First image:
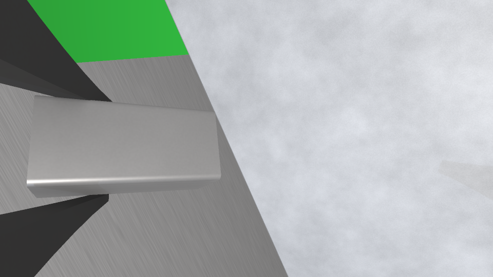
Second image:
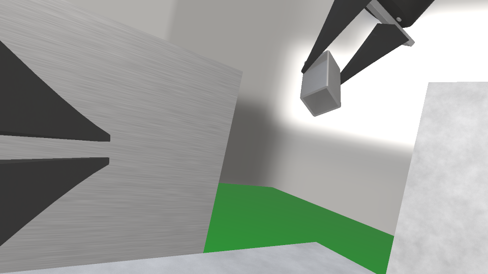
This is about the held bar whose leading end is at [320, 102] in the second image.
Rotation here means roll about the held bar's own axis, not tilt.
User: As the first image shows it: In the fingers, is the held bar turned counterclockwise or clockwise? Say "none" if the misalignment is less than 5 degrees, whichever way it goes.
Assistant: counterclockwise
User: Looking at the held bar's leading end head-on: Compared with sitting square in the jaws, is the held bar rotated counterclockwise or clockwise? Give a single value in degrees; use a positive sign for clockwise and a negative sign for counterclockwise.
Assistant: 15
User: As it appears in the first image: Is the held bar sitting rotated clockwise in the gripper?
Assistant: no
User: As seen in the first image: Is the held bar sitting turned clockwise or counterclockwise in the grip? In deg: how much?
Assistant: counterclockwise, 15 degrees
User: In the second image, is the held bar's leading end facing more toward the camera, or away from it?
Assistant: toward
